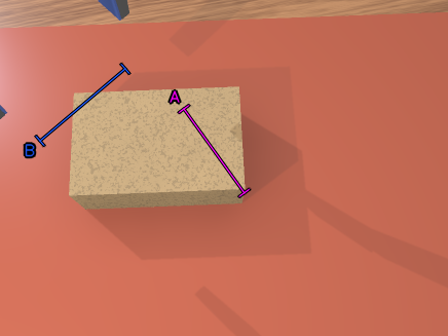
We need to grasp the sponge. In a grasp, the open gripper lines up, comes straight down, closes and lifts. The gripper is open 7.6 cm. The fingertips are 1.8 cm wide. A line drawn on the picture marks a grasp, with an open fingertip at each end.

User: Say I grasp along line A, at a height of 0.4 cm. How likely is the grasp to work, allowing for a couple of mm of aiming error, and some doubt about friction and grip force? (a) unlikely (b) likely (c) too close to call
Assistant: a
